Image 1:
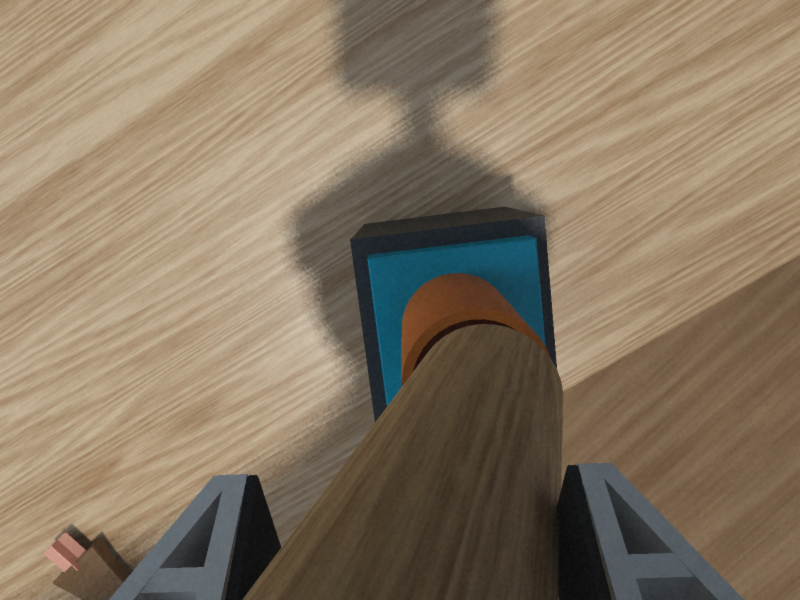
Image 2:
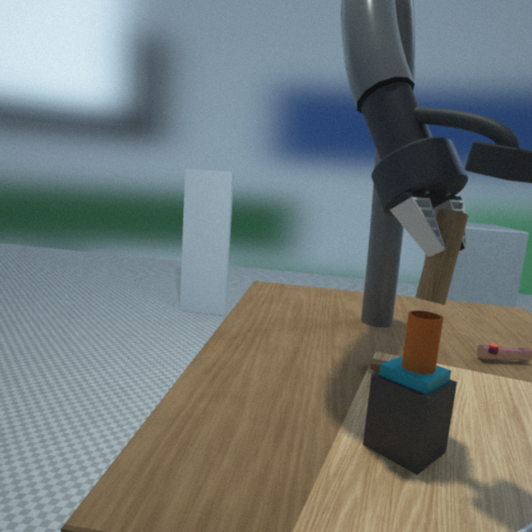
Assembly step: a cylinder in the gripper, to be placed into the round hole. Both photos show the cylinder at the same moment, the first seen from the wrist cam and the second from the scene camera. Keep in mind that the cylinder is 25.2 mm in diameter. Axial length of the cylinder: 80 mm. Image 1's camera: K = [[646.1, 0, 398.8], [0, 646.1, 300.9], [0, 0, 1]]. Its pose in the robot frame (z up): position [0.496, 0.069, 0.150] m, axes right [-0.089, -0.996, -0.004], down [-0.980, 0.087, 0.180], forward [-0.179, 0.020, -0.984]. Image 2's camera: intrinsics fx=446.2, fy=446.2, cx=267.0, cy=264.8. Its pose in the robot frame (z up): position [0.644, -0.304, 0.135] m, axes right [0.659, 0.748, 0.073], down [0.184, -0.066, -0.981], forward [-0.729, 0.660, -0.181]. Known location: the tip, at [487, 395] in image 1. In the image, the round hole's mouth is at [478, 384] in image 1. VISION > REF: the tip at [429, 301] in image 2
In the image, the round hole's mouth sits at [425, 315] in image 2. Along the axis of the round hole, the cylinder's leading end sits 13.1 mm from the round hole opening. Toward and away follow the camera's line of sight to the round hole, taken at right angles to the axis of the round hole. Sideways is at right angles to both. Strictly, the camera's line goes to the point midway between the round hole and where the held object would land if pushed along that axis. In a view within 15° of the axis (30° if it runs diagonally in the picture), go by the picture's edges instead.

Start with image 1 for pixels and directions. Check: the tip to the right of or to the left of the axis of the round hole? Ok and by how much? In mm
right, 0.9 mm
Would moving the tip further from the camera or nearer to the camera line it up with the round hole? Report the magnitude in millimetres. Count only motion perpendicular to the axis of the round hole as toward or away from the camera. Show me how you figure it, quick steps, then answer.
Image 1: tip at [487, 395], round hole at [478, 384]
Image 2: tip at [429, 301], round hole at [425, 315]
Let g be the gap along the axis, d the offset away from image 1's camera, and s the offset to the right in image 1
s ≈ 0.9 mm
In image 1 it looks 2.4 mm out along the axis: 0.32 g + 0.95 d - 0.01 s = 2.4
In image 2 it looks 12.4 mm out along the axis: 0.97 g + 0.05 d - 0.24 s = 12.4
Solving: g = 13.1 mm, d = -1.9 mm
Answer: further, 1.9 mm
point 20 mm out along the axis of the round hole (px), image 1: [492, 422]
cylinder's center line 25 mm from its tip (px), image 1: [465, 458]
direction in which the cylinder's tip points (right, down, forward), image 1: [0.25, -0.20, 0.95]
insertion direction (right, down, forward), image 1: [0.00, -0.18, 0.98]
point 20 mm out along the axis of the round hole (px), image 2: [428, 293]
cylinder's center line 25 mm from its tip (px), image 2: [437, 273]
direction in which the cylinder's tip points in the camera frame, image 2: [-0.25, 0.97, 0.01]
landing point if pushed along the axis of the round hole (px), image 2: [427, 315]
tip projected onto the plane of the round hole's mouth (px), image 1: [478, 373]
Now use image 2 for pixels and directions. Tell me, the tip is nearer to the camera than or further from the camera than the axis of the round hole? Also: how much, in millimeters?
nearer, 1.2 mm
